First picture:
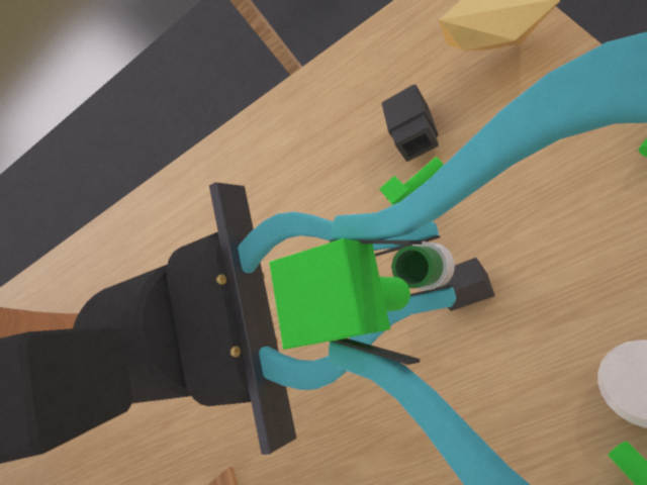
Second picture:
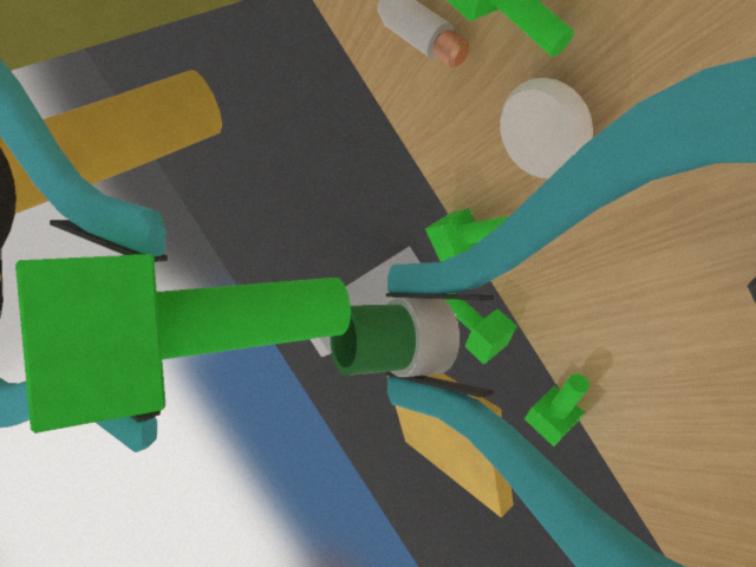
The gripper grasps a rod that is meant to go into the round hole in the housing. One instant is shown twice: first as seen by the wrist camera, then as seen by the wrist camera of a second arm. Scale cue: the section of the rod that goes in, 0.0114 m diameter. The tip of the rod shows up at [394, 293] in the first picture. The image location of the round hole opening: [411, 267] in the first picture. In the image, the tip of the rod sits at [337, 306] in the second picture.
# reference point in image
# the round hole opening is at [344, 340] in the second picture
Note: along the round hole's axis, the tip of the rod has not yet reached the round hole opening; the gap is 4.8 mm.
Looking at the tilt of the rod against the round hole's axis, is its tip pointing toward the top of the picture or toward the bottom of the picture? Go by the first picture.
down

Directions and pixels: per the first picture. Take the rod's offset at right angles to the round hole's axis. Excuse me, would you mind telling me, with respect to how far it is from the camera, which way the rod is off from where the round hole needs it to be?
Too far from the camera

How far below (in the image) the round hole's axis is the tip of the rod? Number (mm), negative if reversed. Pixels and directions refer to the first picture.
8.1

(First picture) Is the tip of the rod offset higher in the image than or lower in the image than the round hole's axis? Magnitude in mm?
lower, 8.1 mm

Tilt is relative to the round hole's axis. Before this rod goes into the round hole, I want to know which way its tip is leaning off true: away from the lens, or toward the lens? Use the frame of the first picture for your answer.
Toward the lens
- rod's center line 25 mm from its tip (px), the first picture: [360, 294]
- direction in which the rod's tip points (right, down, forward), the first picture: [0.52, 0.09, 0.85]
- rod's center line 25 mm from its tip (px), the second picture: [208, 320]
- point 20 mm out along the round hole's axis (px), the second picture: [251, 345]
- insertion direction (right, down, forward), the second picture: [0.87, 0.00, 0.49]
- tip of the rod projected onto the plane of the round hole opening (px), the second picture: [358, 305]
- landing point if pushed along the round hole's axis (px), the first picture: [399, 292]
